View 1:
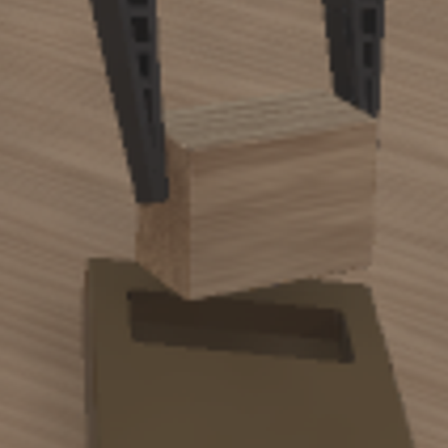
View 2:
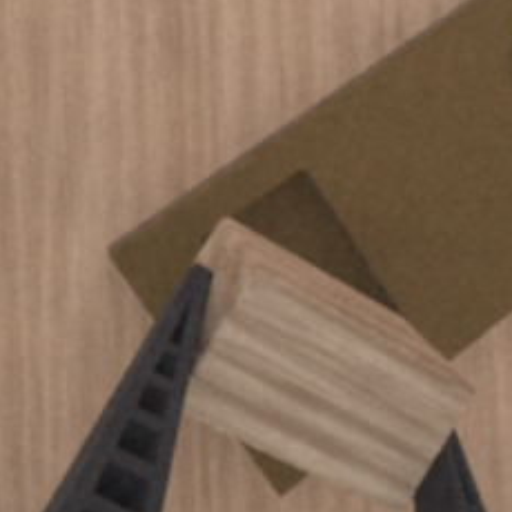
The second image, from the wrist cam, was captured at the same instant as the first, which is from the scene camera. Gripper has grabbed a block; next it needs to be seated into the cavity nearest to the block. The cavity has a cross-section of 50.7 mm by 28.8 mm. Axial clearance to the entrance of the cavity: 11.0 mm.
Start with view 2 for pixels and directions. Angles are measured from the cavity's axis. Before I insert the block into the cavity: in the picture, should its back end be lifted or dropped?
Lifted
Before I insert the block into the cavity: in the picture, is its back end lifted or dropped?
Dropped
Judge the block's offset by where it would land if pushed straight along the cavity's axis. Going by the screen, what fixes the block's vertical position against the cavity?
Bring it higher
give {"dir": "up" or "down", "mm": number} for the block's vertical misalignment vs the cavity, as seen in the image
{"dir": "down", "mm": 3}
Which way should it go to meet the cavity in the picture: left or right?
Right
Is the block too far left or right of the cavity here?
left
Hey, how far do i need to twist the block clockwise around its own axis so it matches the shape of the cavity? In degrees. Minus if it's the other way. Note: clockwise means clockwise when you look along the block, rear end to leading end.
24
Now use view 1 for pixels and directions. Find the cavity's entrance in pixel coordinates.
(239, 325)
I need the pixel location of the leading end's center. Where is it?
(253, 264)
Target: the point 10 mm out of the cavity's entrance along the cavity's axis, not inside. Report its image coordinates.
(246, 283)
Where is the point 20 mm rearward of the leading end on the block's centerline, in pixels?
(256, 179)
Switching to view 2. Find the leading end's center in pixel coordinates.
(285, 323)
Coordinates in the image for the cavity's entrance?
(313, 293)
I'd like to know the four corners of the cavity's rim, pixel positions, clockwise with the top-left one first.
(197, 240), (304, 165), (420, 342), (321, 421)
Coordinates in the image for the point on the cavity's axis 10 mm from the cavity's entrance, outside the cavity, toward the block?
(324, 304)
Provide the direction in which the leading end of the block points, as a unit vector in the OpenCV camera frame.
[-0.29, -0.10, 0.95]
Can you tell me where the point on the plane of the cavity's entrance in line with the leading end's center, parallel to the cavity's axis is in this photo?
(275, 309)
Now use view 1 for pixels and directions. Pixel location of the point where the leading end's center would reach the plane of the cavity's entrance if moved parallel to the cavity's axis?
(247, 310)
